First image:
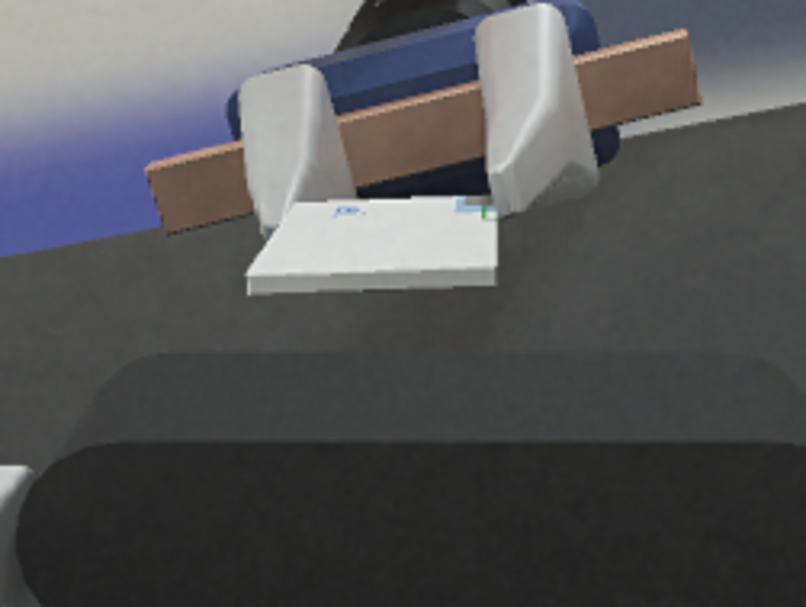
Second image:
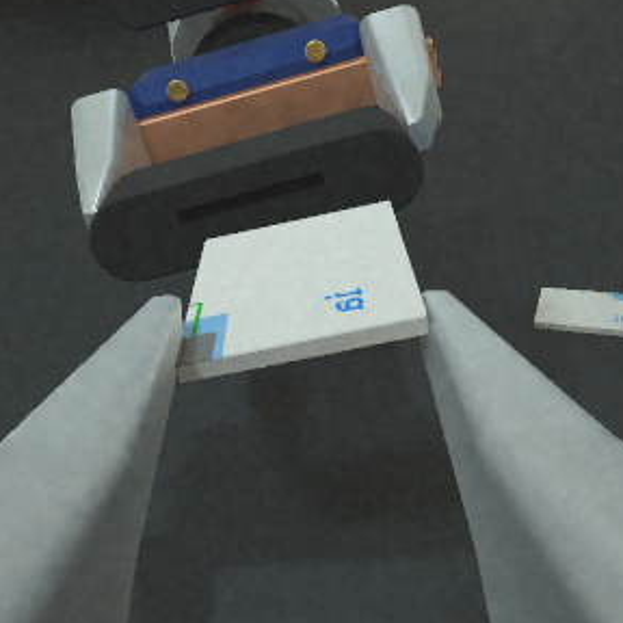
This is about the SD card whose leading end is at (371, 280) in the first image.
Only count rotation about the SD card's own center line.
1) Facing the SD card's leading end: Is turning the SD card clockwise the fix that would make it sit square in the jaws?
No

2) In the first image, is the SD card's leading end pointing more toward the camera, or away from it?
Toward
